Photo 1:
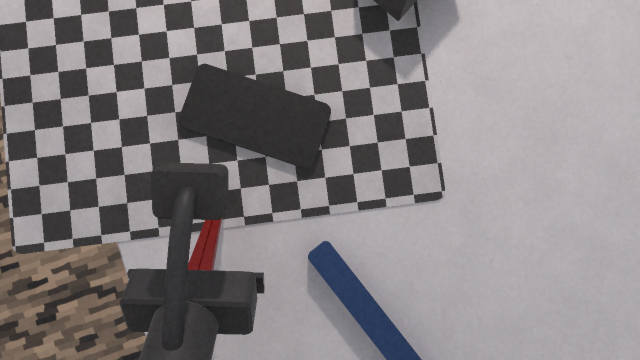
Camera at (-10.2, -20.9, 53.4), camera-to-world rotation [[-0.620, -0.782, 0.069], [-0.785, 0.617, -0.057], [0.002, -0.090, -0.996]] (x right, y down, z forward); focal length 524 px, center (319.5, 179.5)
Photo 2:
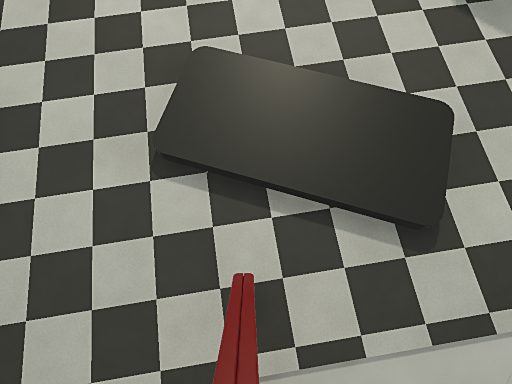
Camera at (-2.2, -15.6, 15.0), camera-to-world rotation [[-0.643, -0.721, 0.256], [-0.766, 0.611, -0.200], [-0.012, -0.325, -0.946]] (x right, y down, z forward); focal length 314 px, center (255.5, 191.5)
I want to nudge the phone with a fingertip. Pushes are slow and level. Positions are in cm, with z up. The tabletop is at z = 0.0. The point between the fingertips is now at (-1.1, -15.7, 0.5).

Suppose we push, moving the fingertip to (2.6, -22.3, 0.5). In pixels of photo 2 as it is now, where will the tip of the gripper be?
(298, 136)

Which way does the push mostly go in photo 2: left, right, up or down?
up

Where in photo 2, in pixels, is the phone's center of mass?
(303, 130)

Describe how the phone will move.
It slides along with almost no turn.

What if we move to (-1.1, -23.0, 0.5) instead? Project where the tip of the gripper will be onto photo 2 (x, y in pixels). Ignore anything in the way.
(358, 179)

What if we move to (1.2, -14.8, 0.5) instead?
(199, 251)

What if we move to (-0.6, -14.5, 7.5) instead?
(178, 276)
